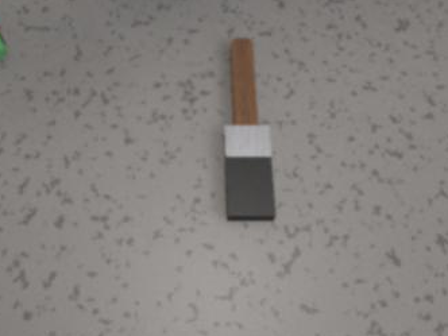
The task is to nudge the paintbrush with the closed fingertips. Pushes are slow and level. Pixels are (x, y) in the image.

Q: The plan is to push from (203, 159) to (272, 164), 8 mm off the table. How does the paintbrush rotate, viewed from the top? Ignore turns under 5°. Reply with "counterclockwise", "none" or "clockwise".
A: counterclockwise
